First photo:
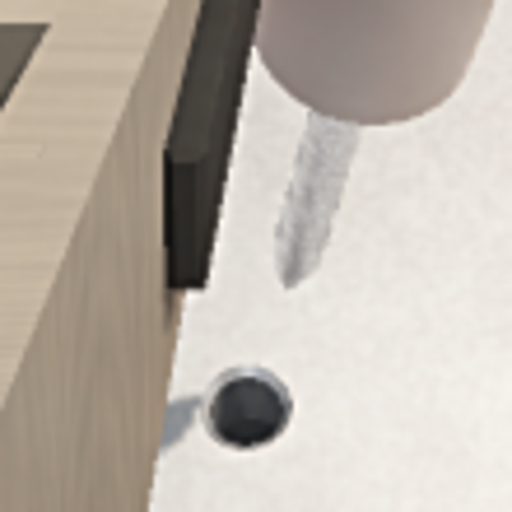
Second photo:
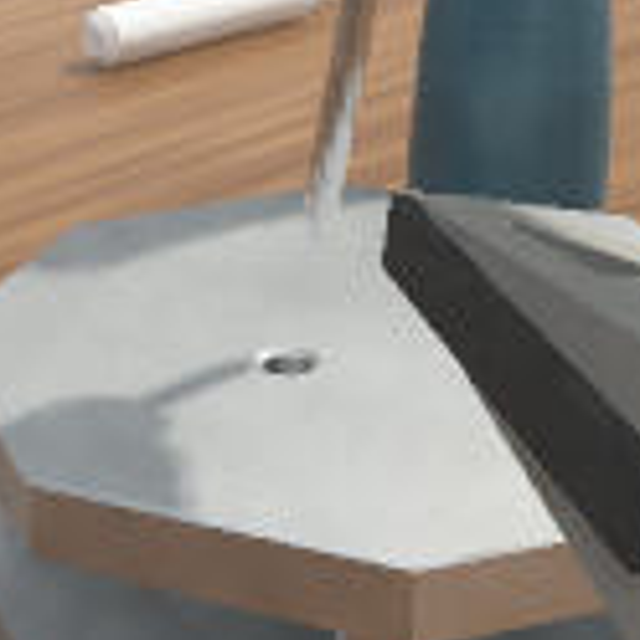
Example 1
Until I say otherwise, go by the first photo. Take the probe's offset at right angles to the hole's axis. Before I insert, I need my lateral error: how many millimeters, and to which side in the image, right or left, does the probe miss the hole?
3.1 mm, right
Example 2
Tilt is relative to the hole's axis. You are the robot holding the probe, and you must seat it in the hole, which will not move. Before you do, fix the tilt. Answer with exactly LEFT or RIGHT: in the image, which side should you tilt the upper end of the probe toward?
LEFT
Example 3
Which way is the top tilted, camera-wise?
Toward the camera.
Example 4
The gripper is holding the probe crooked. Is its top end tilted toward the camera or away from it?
toward
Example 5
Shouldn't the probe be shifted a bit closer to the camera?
Yes
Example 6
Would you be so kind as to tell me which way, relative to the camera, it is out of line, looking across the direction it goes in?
Away from the camera
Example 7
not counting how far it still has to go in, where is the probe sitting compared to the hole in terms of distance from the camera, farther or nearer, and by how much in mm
farther, 3.5 mm
